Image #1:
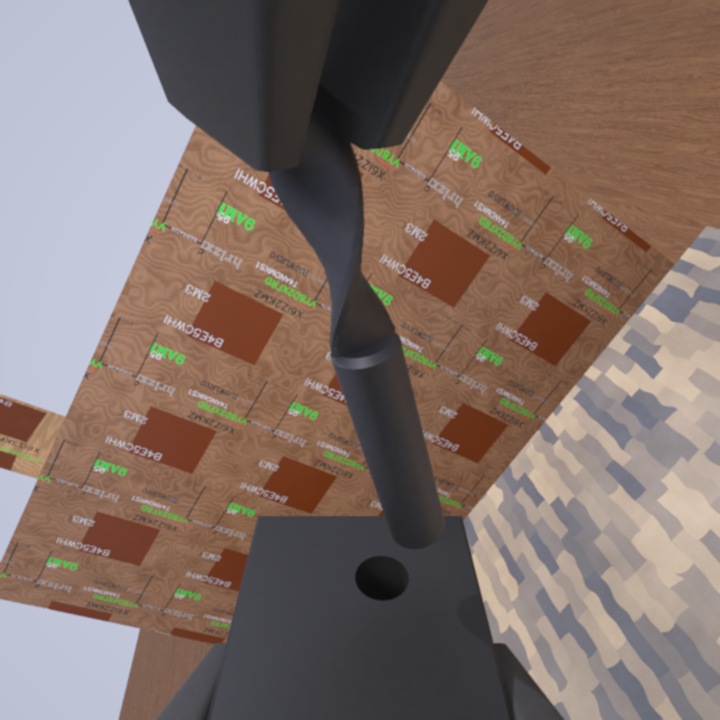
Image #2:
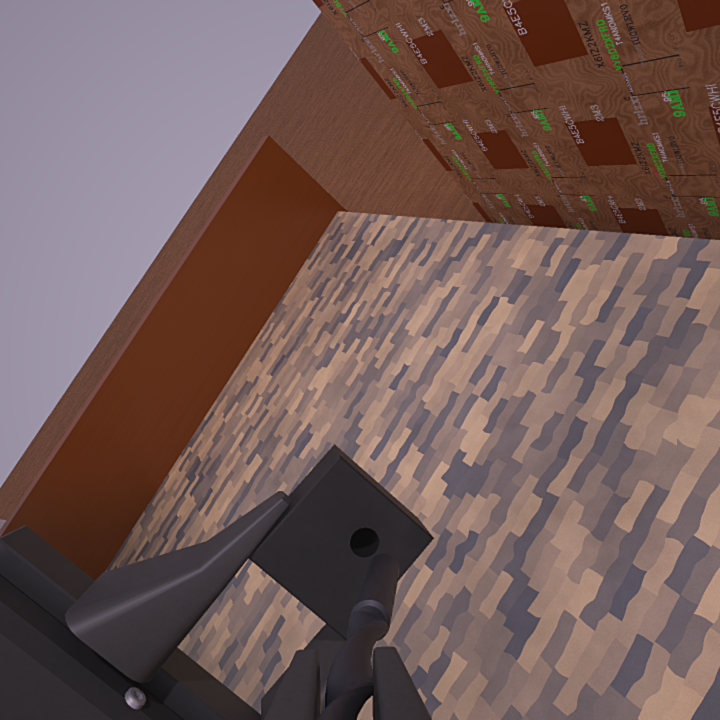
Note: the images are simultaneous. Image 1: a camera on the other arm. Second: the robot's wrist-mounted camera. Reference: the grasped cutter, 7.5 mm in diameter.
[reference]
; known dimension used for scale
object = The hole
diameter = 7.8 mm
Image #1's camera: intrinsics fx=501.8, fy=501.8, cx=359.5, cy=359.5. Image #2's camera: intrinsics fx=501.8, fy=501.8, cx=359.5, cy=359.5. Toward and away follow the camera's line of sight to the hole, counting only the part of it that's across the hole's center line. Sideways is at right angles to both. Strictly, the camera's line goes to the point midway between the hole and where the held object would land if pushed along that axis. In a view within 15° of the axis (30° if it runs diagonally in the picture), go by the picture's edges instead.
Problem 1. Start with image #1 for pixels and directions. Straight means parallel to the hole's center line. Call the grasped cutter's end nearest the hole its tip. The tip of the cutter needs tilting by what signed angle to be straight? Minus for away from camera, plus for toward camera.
+8°
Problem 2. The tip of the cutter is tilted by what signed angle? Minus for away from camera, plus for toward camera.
-8°
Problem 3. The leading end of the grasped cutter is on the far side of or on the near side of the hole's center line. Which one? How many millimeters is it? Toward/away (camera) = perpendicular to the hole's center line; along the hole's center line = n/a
Far side, 0.6 mm
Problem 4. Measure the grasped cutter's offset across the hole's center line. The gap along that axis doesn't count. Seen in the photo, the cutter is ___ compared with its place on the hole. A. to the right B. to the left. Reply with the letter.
A
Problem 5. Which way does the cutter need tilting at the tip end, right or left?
Left
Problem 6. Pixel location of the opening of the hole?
(381, 577)
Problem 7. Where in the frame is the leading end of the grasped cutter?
(417, 528)
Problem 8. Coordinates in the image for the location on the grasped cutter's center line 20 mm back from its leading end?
(386, 418)
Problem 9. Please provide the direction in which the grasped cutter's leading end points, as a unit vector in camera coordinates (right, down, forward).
[0.24, 0.81, 0.54]
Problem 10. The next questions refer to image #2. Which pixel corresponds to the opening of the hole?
(364, 542)
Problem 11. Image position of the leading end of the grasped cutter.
(384, 568)
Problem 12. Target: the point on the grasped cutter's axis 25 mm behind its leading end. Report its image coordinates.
(373, 610)
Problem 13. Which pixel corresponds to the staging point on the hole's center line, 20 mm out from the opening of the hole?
(376, 574)
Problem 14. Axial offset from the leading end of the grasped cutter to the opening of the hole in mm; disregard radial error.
9.5 mm
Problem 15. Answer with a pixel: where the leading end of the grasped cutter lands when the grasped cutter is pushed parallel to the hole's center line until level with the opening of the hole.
(378, 553)
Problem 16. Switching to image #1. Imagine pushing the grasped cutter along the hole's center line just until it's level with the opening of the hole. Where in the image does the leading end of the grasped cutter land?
(414, 576)
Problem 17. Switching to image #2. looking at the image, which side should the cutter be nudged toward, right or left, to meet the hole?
left
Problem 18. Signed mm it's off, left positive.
-2.1 mm
